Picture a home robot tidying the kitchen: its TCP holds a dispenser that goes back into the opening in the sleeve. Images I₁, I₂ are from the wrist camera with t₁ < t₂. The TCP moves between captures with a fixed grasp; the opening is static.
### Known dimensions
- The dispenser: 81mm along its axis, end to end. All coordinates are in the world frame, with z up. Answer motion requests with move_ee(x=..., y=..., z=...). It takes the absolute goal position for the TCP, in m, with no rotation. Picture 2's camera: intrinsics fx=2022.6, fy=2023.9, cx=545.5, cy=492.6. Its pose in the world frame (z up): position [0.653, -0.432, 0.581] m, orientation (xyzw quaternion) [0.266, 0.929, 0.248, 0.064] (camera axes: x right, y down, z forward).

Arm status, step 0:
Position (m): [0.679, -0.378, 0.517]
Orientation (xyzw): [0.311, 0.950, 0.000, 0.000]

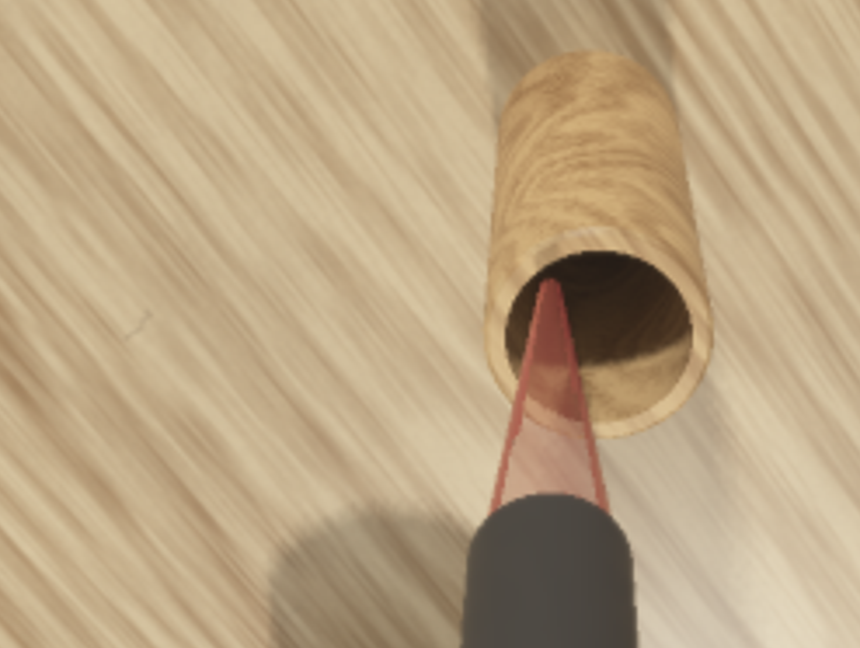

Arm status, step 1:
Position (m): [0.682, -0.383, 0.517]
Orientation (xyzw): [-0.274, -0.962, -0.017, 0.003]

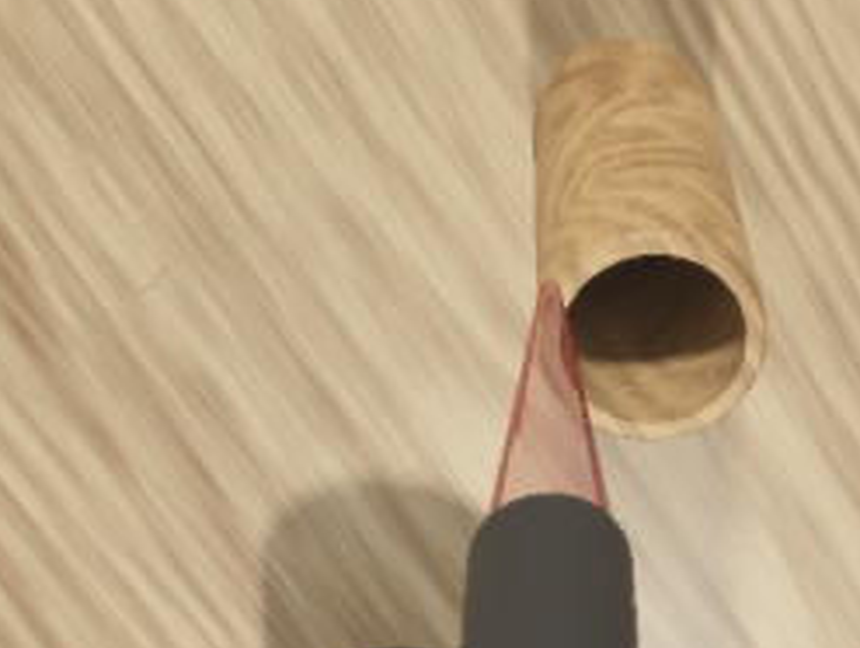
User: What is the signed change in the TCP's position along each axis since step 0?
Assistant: [0.003, -0.005, 0.000]
